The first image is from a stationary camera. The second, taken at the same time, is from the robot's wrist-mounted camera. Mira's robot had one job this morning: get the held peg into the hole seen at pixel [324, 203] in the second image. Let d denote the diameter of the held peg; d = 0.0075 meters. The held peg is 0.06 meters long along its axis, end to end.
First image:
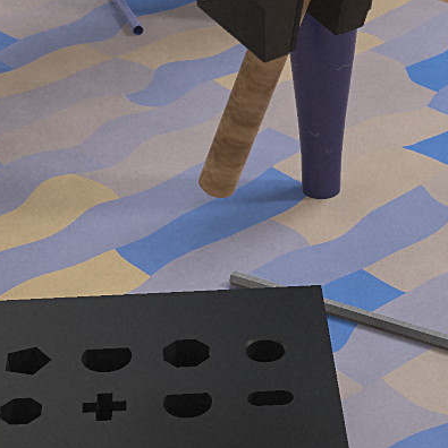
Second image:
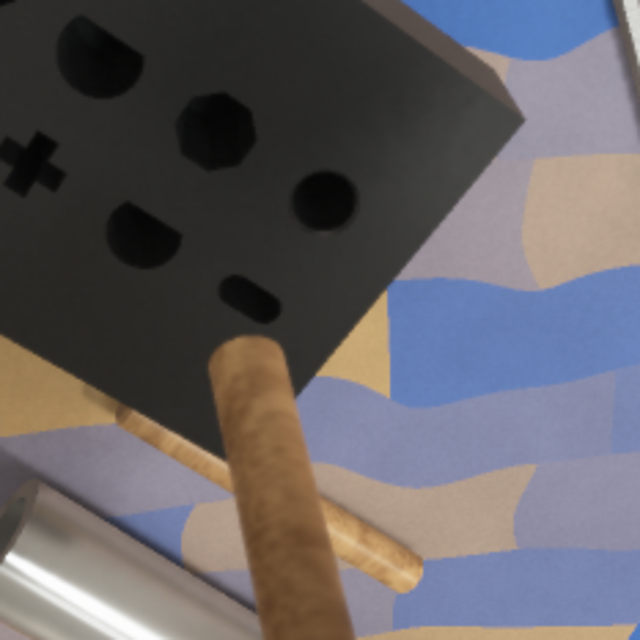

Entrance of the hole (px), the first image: (265, 349)
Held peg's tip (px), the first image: (215, 187)
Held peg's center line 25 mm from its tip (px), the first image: (253, 88)
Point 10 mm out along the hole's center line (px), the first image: (264, 311)
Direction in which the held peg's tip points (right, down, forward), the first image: [-0.31, 0.72, 0.62]
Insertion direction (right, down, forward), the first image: [0.01, 0.85, 0.53]
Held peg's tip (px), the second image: (245, 357)
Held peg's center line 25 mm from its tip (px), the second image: (293, 570)
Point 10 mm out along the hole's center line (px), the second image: (328, 234)
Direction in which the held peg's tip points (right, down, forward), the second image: [-0.18, -0.73, 0.66]
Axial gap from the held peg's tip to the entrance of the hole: 43.4 mm
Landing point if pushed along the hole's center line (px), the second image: (244, 193)
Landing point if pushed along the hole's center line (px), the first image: (222, 364)
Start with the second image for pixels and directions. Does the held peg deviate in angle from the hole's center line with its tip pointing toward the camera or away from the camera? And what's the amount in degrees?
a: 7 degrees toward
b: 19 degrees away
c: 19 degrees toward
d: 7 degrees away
c
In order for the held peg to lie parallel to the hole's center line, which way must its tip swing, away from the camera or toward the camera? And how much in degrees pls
Away, 19 degrees
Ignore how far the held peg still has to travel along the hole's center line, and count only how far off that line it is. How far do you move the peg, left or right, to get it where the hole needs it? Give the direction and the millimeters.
10.3 mm right
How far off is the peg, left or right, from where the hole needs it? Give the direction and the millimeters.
10.3 mm left
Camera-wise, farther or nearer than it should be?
Nearer
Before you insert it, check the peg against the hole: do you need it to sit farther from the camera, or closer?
Farther
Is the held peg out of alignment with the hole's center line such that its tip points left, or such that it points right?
Left
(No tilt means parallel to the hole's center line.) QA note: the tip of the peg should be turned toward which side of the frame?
Right
